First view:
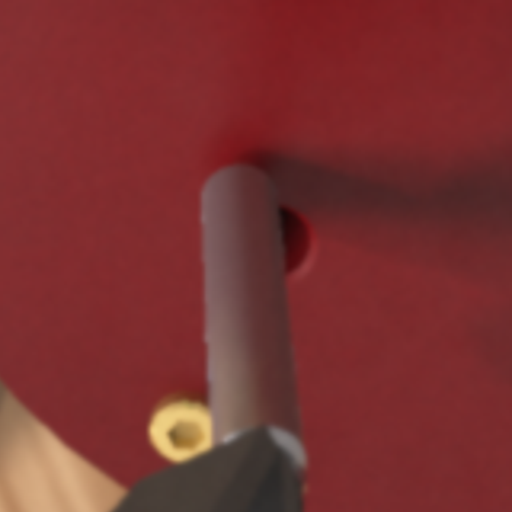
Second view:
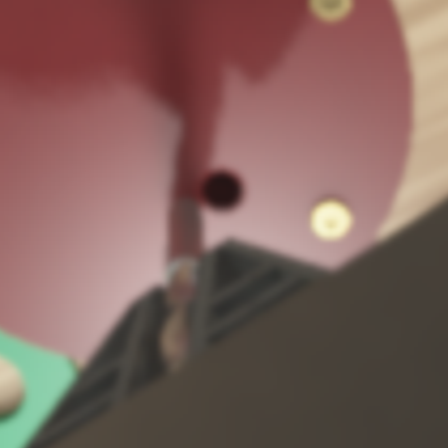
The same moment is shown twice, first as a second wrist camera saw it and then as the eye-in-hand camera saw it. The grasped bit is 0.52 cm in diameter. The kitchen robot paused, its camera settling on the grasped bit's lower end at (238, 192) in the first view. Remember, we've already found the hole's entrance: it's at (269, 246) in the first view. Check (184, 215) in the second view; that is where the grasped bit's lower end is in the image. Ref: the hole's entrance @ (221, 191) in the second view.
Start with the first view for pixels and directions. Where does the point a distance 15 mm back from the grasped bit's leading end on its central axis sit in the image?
(249, 335)
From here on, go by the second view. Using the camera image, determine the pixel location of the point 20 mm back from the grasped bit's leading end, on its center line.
(186, 263)
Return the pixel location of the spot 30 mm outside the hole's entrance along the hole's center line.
(214, 277)
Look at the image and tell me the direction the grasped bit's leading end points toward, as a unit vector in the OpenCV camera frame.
[0.03, -0.34, 0.94]
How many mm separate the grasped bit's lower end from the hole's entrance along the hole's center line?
2 mm
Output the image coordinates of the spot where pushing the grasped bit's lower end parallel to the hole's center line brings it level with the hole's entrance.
(185, 210)
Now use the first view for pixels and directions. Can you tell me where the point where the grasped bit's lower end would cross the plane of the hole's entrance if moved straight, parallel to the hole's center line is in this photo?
(239, 178)
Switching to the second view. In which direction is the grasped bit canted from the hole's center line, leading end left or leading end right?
Left
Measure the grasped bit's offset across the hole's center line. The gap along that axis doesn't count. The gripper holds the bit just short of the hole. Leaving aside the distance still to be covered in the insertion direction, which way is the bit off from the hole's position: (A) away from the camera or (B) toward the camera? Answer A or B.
A
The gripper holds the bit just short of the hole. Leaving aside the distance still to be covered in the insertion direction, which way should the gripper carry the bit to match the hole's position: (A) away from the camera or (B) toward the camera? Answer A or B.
B
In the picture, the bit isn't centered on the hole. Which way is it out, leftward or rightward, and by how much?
Leftward, 5 mm
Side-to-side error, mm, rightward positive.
-5 mm
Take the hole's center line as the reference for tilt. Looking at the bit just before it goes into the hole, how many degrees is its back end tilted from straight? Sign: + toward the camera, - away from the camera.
+4°
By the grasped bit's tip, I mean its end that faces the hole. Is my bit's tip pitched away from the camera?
Yes.
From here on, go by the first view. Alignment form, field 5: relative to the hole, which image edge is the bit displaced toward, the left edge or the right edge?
Left edge
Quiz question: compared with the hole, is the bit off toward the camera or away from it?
Toward it
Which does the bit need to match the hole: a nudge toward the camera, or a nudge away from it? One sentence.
It needs a nudge away from the camera.
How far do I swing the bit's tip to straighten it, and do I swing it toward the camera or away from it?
4°, away from the camera
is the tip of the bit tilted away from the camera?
no
